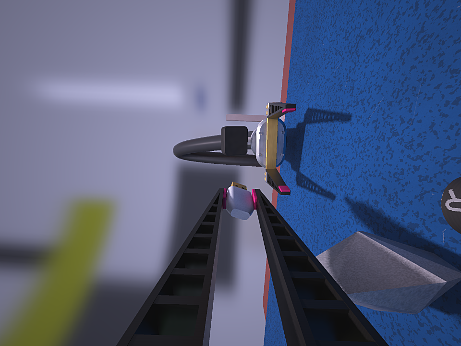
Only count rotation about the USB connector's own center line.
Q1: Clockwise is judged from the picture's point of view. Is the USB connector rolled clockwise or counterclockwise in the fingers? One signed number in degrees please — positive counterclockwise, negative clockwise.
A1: -19
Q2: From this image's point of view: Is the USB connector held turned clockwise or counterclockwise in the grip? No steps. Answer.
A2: clockwise
